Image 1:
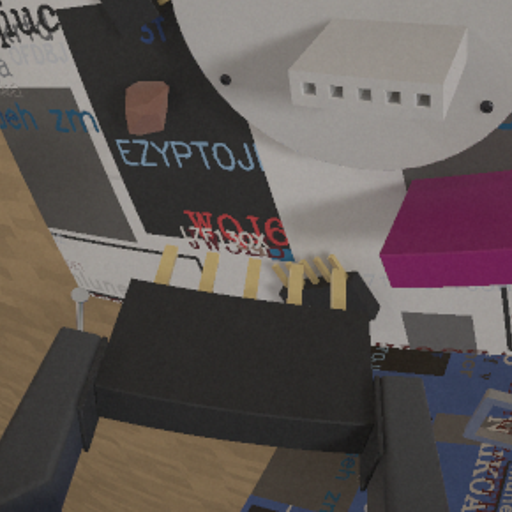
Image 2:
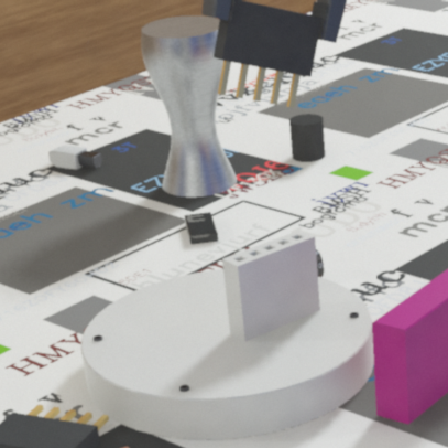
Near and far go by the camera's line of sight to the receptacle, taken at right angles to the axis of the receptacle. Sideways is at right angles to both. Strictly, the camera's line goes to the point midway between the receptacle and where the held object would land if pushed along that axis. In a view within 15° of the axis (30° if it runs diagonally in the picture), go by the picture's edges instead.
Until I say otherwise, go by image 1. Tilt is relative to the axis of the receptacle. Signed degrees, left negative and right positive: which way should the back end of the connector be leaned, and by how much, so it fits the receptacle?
-17°
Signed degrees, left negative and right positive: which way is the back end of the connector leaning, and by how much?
+17°
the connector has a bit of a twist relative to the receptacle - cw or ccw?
cw
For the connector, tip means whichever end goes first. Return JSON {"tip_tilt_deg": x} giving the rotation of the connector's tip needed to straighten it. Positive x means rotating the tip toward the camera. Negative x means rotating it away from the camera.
{"tip_tilt_deg": 13}
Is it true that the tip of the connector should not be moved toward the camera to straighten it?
No
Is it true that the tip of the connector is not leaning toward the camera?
Yes
